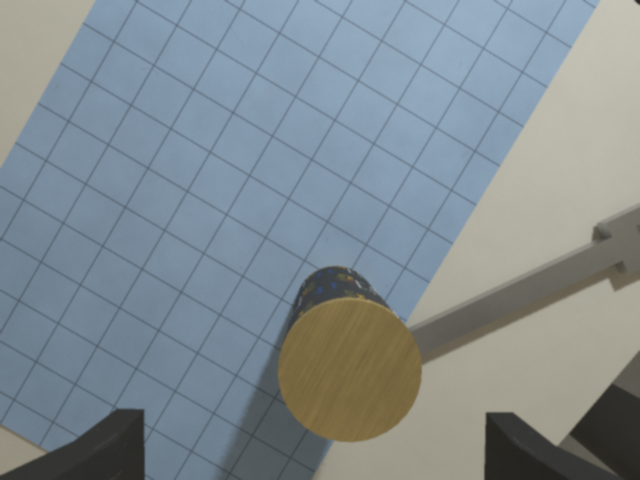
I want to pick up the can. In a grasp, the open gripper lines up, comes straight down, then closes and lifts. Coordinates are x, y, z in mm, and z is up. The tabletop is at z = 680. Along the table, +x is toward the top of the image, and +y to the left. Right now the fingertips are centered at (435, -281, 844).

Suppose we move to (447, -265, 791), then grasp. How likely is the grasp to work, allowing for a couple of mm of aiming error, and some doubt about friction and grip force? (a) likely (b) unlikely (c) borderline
b

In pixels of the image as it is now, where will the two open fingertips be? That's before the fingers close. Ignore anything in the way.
(154, 354) and (398, 356)

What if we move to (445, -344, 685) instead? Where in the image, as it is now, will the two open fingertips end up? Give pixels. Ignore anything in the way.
(333, 310) and (488, 312)

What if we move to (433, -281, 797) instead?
(189, 393) and (441, 396)

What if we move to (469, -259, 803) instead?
(126, 308) and (388, 311)

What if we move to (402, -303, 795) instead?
(245, 465) and (491, 467)

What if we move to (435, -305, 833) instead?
(232, 429) and (544, 431)

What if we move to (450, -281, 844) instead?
(144, 395) and (485, 398)
